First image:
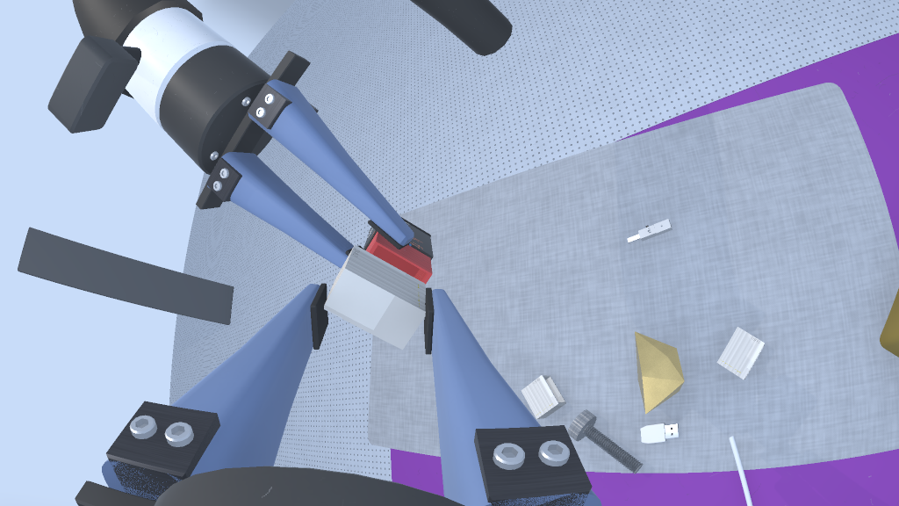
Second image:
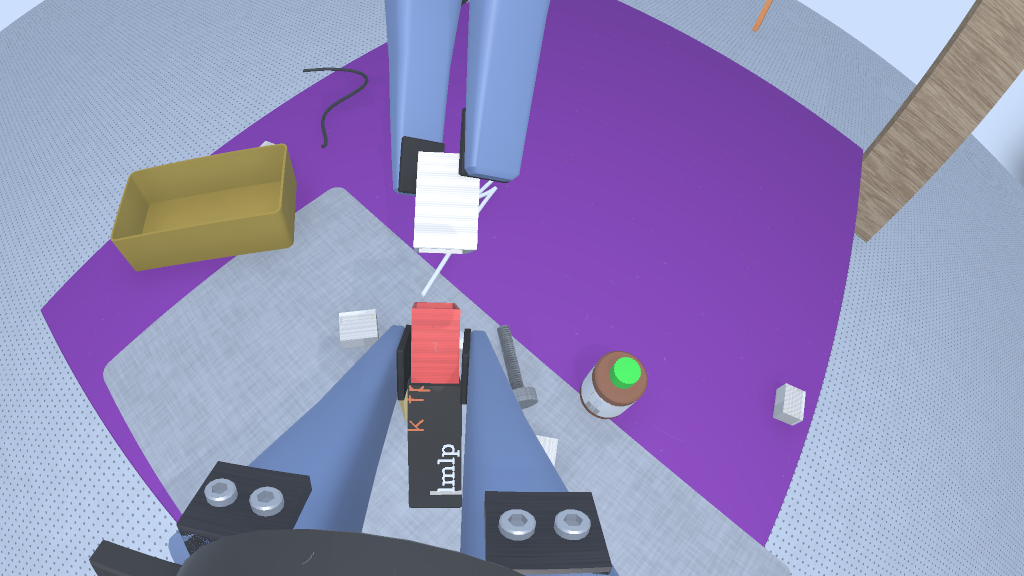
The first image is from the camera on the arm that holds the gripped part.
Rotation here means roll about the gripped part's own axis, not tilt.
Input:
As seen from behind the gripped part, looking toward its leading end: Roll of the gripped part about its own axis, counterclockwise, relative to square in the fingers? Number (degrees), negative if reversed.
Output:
-28
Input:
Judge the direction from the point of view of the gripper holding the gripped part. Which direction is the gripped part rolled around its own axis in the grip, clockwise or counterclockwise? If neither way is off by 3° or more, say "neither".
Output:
clockwise
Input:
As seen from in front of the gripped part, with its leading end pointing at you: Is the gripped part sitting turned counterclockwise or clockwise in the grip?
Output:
counterclockwise
